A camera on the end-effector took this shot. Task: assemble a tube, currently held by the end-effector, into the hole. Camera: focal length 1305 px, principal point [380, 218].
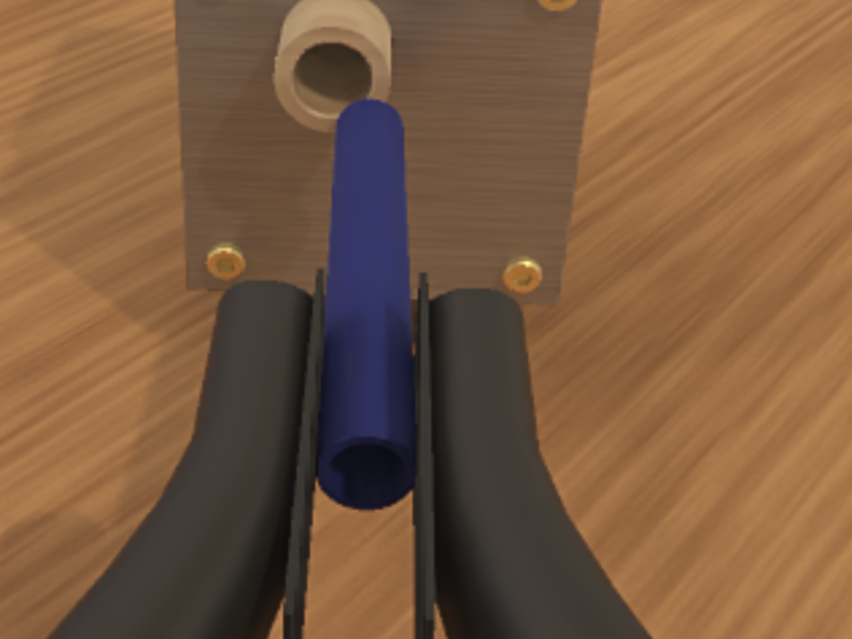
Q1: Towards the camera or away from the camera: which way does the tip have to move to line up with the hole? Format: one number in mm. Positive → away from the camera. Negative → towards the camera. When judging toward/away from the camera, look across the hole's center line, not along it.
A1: -5
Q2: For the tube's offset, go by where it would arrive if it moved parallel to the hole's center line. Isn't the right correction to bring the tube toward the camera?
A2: Yes
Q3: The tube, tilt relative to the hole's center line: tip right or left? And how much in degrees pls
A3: left, 1 degree
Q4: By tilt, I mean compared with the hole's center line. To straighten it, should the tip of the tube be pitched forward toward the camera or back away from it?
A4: The tip should be pitched forward toward the camera.
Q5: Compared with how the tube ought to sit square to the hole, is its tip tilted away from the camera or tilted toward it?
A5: Away from the camera
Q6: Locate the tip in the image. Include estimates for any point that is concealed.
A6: [369, 129]
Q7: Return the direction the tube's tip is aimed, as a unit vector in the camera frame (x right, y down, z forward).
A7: [0.00, -0.51, 0.86]
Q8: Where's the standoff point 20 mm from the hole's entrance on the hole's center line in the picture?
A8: [322, 171]
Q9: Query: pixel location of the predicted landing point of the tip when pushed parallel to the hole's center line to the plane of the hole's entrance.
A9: [370, 124]
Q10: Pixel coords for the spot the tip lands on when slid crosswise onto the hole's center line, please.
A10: [331, 85]
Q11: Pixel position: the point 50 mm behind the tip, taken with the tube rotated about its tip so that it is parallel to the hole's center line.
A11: [355, 428]
